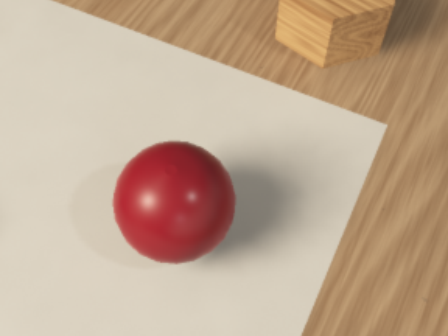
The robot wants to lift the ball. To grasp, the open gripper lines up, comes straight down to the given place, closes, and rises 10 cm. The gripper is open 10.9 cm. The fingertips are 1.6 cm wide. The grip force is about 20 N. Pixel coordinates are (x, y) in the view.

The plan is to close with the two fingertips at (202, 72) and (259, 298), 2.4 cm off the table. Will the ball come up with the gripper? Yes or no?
No
